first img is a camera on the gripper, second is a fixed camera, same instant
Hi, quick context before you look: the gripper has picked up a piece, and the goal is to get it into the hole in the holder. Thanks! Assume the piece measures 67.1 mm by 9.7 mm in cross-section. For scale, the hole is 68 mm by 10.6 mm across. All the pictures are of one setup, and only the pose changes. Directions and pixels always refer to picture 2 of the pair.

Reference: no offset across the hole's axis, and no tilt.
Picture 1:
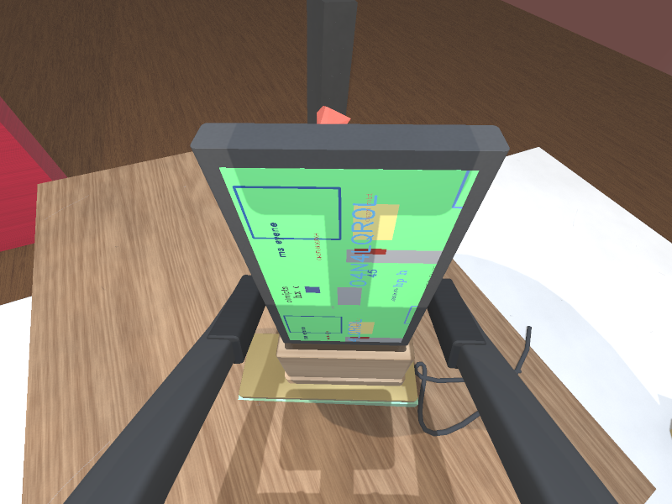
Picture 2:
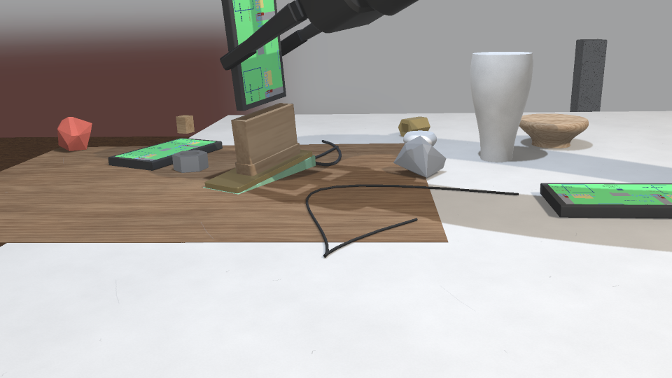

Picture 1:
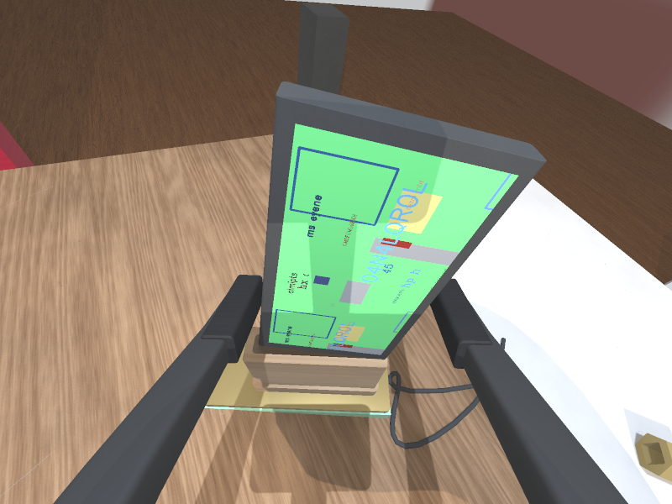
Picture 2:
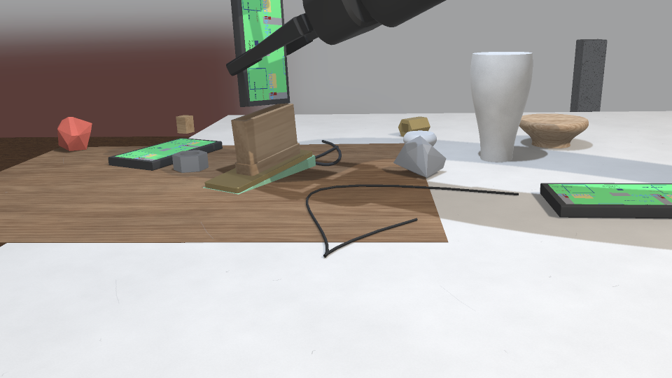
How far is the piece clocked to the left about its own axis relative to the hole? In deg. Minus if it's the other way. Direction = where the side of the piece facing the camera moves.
0
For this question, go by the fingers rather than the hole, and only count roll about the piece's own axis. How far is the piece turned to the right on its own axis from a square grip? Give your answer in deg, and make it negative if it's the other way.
1
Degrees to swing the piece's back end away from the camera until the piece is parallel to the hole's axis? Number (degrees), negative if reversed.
-10
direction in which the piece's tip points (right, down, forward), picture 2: [0.06, 0.98, 0.18]
